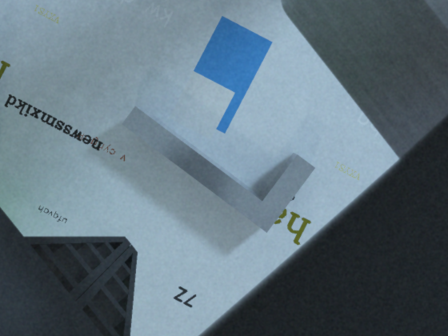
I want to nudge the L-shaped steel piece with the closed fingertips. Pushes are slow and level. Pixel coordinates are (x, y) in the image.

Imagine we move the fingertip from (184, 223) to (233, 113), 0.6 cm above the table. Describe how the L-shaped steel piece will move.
It slides, and turns clockwise by about 30° (seen from above).
